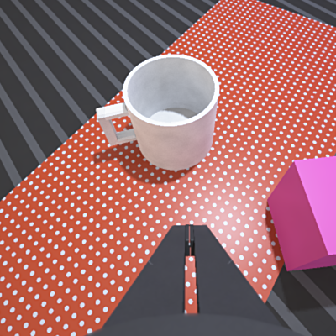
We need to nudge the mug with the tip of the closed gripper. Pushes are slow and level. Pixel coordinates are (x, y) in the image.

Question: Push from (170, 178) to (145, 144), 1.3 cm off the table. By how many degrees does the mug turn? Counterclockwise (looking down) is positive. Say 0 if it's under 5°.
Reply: -24
